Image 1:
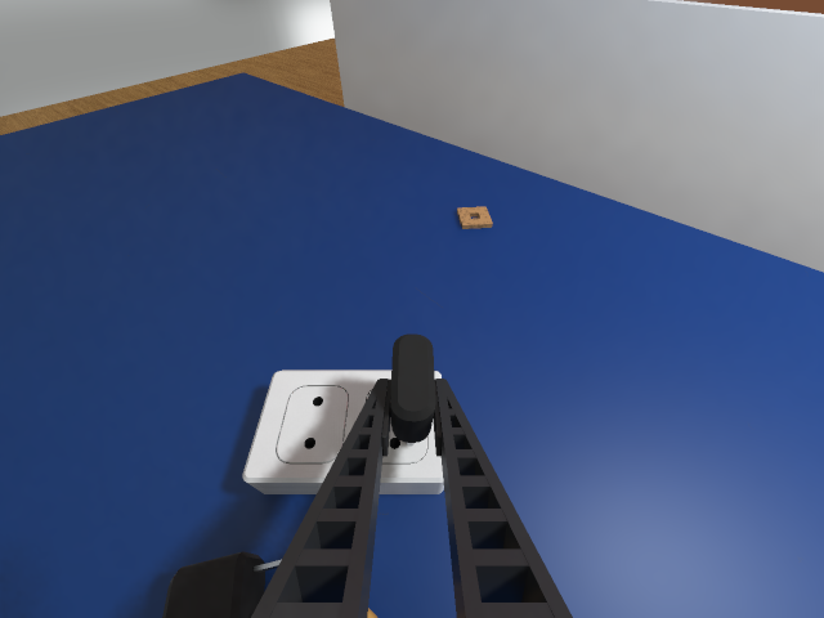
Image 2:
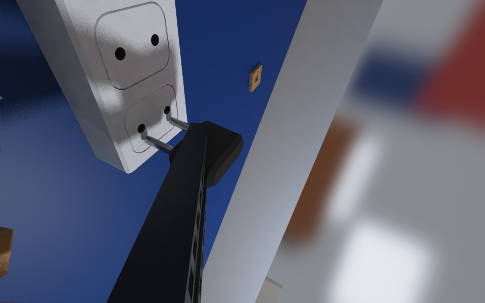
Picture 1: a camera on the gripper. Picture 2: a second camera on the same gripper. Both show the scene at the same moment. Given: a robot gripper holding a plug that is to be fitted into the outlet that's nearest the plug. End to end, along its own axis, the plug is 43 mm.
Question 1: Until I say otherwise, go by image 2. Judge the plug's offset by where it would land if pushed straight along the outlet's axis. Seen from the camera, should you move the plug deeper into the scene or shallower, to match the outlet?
Shallower

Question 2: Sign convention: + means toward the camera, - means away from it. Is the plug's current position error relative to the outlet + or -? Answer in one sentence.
The error is -.

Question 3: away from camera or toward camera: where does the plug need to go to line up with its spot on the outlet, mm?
toward camera, 5.1 mm

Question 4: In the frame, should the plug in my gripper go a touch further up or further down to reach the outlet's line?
up

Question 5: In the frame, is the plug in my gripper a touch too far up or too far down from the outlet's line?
down

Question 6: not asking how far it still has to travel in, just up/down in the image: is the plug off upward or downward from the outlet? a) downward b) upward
a
